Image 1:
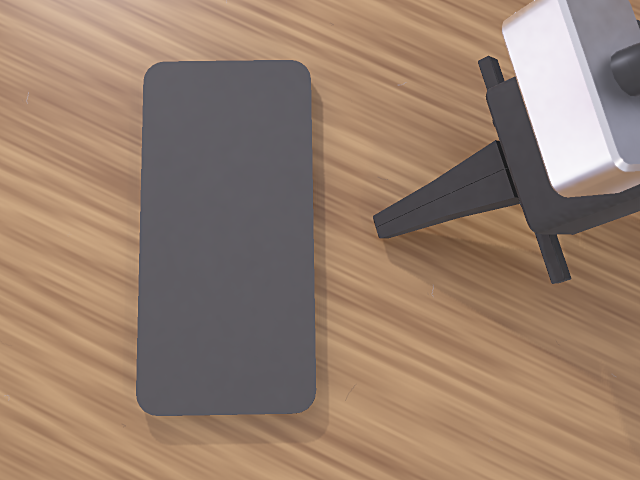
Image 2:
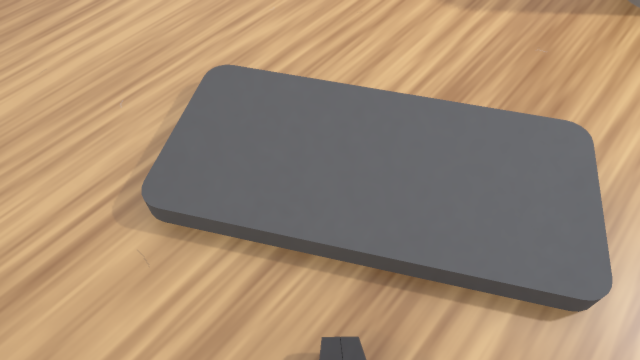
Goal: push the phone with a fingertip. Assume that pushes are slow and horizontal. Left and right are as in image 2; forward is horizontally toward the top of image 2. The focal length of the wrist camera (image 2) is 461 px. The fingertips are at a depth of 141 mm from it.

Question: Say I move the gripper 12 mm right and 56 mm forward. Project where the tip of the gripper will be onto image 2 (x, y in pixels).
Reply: (367, 192)

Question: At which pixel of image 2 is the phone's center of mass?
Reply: (374, 168)

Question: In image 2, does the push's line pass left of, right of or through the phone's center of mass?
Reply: Through it

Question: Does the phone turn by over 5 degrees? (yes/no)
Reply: no

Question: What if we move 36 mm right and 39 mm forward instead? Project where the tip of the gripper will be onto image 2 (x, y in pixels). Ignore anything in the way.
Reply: (439, 231)

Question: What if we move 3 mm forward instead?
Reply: (339, 334)

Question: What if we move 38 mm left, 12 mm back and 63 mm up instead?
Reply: (144, 306)

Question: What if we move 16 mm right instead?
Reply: (390, 343)
